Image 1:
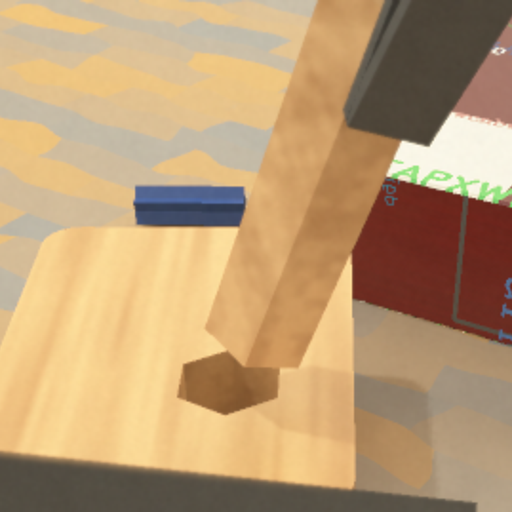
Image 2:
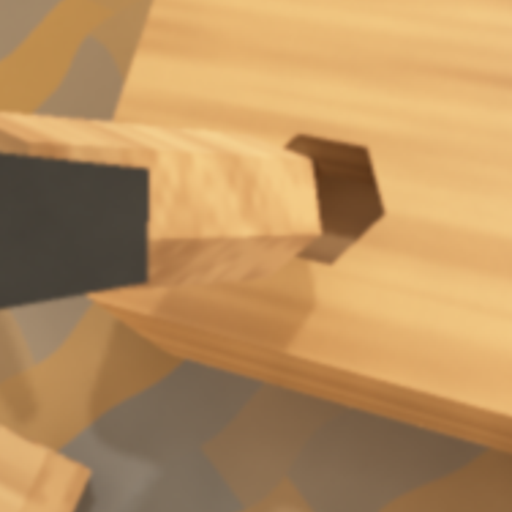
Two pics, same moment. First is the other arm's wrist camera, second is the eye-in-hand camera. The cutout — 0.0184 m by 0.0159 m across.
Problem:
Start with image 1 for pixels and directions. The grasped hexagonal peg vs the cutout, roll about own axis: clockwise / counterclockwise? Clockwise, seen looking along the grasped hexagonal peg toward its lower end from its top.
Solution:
Clockwise

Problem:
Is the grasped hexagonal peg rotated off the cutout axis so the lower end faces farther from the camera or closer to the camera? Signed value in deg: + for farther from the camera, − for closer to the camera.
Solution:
11

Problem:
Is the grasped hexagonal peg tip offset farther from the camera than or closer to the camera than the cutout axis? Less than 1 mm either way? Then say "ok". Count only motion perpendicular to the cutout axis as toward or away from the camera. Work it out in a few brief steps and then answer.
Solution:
Image 1: lower end at x=259, y=330, cutout at x=229, y=380
Image 2: lower end at x=258, y=206, cutout at x=314, y=198
Let g be the gap along the axis, d the offset away from image 1's camera, and s the offset to the right in image 1
s ≈ 5.1 mm
In image 1 it looks 7.2 mm out along the axis: 0.82 g + 0.58 d - 0.01 s = 7.2
In image 2 it looks 2.8 mm out along the axis: 0.37 g - 0.63 d - 0.68 s = 2.8
Solving: g = 11.2 mm, d = -3.4 mm
Answer: Closer

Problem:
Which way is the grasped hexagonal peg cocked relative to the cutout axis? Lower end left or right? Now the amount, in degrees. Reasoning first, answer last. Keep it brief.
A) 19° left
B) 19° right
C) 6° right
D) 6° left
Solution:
Lower end at x=259, y=330
30 mm back along its center line: x=324, y=166
If it were straight, that would be at x=248, y=136
The difference has a component of 72.9 px right
At about 7.61 px/mm, that's 72.9 / 7.61 = 9.6 mm
Its top leans asin(9.6 / 30) = 19° that way, so its lower end points left
Answer: A

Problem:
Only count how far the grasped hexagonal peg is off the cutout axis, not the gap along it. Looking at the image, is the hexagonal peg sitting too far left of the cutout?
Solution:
No

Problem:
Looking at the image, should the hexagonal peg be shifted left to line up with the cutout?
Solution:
Yes
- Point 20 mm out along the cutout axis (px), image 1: x=220, y=269
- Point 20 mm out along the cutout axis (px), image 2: x=276, y=143
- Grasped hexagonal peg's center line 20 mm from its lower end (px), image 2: x=172, y=205
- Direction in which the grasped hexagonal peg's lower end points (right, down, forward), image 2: [0.62, -0.01, 0.78]
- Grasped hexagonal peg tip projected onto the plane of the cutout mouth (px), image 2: x=280, y=233
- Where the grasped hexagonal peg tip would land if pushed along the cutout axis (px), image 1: x=262, y=391
